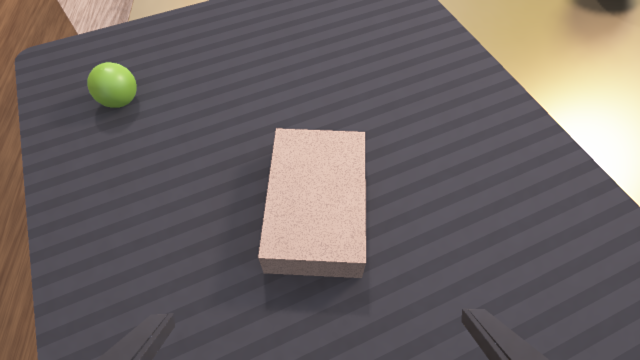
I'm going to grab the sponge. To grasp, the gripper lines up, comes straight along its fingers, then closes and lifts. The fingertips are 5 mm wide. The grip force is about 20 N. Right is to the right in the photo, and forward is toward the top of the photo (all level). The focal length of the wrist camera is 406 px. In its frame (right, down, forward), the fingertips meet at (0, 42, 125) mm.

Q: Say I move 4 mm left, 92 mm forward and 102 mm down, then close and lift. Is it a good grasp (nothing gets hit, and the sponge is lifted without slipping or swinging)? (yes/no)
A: yes

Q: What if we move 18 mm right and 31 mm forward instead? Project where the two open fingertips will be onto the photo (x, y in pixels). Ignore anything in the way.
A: (244, 227) and (497, 223)
